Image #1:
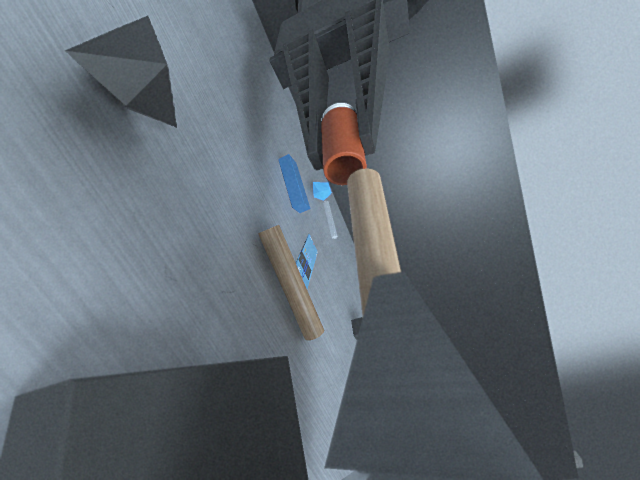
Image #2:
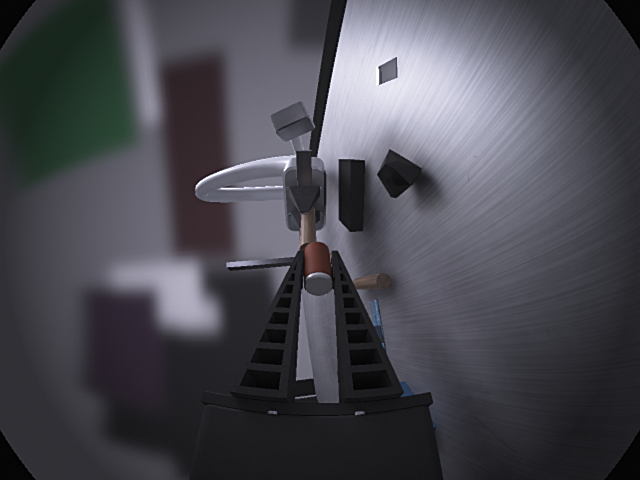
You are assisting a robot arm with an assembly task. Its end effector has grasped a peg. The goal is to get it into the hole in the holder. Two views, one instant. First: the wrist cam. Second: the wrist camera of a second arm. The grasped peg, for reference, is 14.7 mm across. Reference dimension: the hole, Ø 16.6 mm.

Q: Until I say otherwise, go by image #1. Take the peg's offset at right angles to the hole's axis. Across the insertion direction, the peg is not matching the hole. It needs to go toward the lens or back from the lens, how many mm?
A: Toward the lens, 2.2 mm.
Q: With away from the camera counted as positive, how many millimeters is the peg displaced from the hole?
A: 2.2 mm
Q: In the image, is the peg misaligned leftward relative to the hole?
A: No
